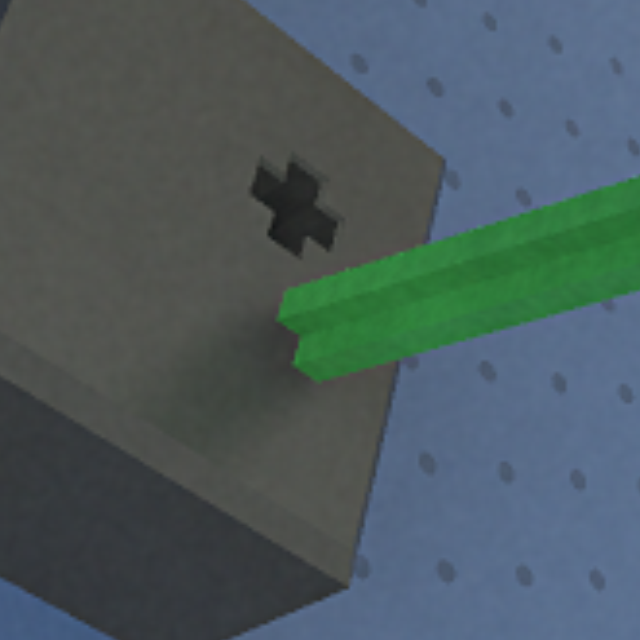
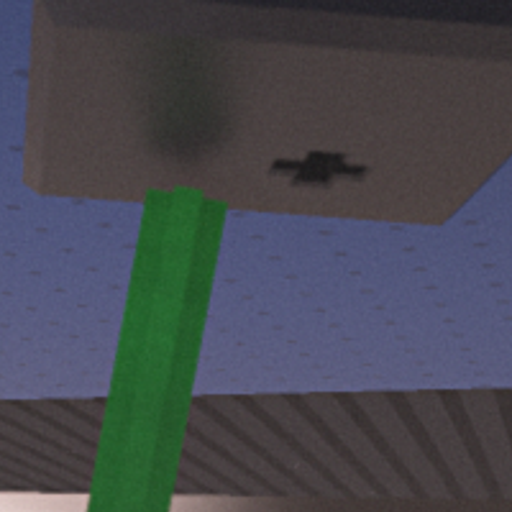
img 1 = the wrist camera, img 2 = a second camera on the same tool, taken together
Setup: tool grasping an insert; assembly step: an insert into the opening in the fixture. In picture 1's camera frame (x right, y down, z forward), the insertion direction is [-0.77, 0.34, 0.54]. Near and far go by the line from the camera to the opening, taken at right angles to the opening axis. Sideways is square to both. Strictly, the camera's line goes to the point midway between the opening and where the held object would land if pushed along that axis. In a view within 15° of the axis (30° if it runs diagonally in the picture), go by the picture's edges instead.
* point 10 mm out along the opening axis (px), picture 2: (313, 281)
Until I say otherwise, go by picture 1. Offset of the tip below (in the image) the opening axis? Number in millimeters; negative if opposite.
8.7
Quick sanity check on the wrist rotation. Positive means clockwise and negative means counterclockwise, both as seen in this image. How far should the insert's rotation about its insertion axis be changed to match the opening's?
4°
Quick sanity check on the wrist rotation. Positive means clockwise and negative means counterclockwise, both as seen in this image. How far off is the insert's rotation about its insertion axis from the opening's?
-4°
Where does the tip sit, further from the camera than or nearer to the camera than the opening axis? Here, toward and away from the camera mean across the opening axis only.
nearer
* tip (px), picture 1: (317, 330)
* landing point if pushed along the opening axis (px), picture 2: (188, 172)
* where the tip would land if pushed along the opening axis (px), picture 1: (295, 342)
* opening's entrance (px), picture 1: (298, 207)
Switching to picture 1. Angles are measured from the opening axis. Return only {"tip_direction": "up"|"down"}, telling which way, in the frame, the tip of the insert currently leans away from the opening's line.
{"tip_direction": "up"}
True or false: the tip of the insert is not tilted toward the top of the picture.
False
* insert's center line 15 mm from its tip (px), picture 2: (155, 362)
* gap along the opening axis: 2.4 mm
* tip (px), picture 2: (186, 198)
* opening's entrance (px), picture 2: (320, 170)
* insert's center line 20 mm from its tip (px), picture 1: (522, 268)
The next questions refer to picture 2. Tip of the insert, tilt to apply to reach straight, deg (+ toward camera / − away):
-4°
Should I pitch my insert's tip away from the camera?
Yes.
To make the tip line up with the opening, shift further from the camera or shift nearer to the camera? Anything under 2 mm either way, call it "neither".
neither
